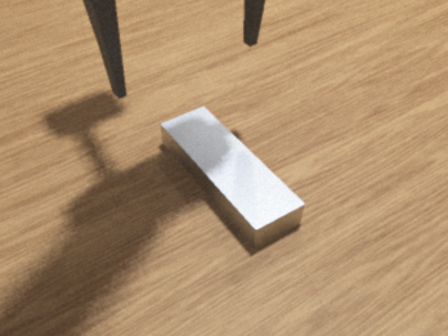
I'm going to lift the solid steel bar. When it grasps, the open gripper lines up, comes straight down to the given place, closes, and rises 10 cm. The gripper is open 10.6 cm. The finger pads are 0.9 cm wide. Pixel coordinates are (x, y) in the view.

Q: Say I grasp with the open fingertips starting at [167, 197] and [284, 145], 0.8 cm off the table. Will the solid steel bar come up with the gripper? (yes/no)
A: yes
